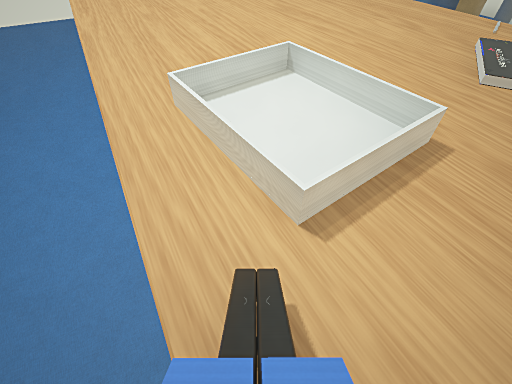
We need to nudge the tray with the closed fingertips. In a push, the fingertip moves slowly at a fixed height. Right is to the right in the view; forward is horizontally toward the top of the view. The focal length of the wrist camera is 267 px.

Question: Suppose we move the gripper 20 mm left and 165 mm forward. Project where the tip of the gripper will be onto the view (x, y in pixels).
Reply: (235, 115)

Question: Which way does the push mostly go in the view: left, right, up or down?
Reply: up

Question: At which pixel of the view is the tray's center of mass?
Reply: (291, 113)

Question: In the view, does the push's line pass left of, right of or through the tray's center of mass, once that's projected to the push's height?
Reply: Left of it

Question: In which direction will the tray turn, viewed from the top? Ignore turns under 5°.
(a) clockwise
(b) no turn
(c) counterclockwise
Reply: a

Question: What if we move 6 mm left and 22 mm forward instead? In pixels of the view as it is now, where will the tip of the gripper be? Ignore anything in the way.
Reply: (246, 249)

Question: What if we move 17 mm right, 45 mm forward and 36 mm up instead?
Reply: (288, 175)
